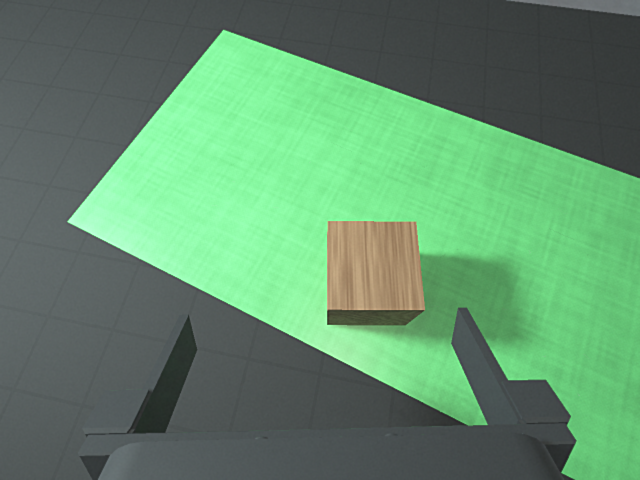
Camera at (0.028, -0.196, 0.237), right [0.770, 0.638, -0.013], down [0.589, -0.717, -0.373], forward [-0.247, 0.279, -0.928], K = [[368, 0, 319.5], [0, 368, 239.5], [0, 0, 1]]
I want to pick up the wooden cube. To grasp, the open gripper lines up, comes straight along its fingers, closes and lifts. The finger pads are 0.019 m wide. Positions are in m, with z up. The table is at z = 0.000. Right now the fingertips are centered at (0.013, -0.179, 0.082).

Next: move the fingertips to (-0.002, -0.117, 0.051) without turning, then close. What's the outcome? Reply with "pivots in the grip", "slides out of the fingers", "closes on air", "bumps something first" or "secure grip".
secure grip
